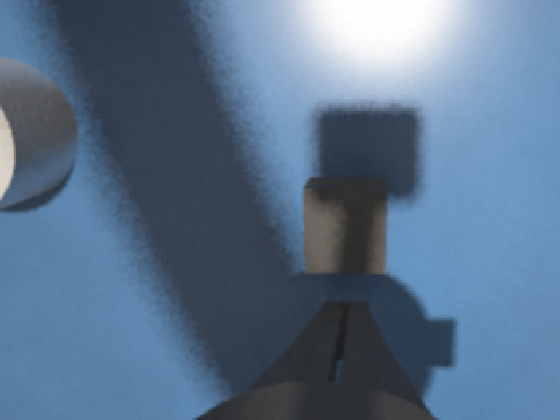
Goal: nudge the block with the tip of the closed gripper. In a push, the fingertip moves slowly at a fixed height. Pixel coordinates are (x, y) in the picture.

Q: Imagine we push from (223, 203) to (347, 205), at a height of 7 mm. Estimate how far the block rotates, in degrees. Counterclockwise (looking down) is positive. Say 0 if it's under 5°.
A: -22
